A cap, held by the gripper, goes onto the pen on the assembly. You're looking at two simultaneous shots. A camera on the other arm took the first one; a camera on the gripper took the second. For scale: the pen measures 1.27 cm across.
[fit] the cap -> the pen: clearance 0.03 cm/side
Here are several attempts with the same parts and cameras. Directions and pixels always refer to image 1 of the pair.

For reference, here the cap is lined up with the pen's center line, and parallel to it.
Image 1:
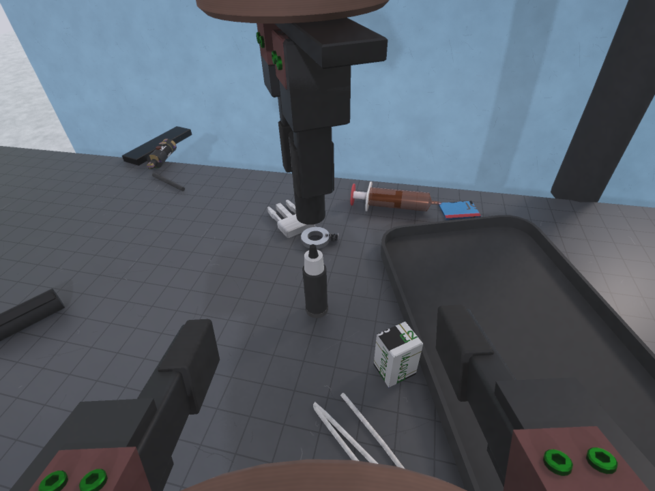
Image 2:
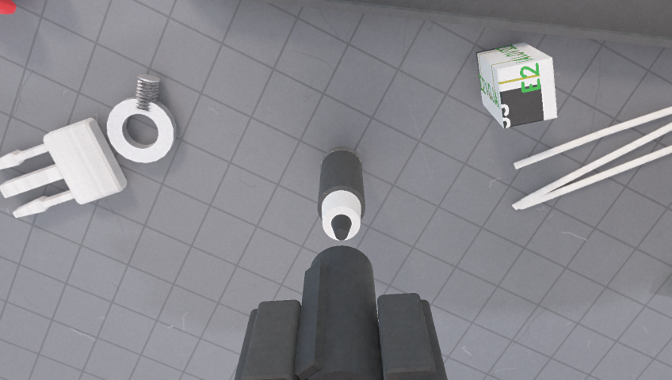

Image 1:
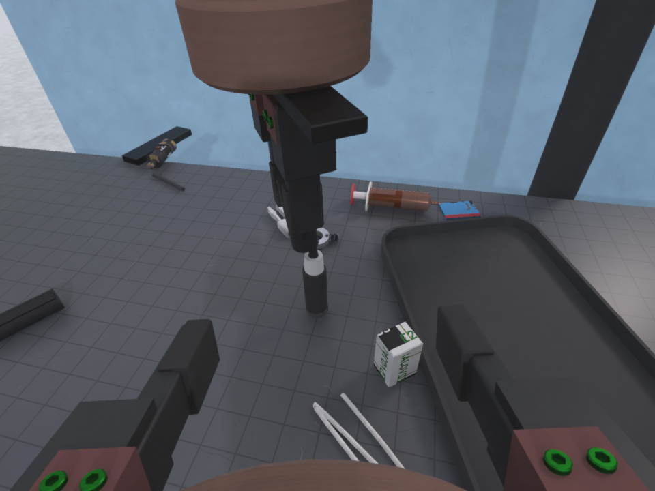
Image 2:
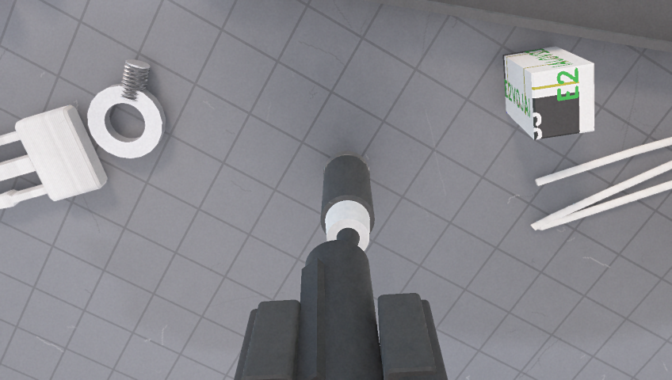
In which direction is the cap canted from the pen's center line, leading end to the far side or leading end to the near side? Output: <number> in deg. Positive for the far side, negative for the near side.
+3

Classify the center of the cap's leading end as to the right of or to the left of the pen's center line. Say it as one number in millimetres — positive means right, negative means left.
-4.5
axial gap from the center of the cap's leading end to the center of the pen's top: 0.9 mm

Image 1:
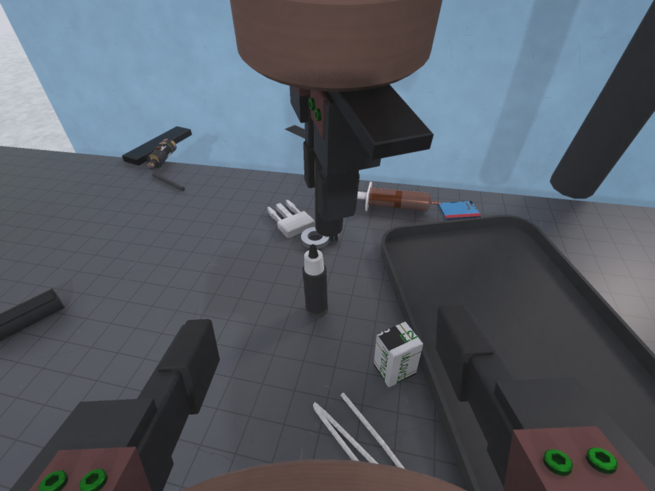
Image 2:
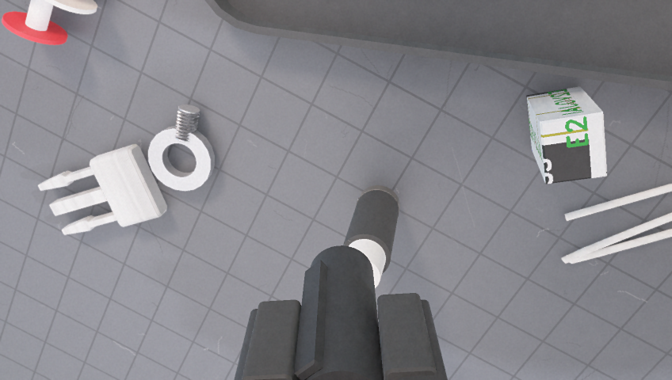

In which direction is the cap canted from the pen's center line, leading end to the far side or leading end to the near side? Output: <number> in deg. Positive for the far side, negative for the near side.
+9

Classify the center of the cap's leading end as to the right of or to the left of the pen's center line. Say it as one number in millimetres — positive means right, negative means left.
+10.1
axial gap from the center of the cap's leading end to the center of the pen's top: 10.5 mm
